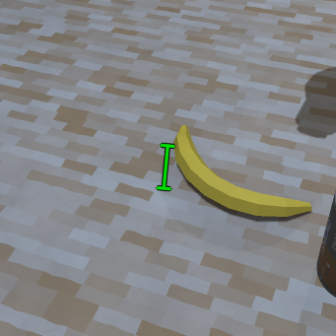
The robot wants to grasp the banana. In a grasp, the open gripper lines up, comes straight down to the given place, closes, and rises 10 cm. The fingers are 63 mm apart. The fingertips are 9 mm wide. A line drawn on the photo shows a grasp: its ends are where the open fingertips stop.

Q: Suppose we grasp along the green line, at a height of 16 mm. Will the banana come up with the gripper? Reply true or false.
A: false
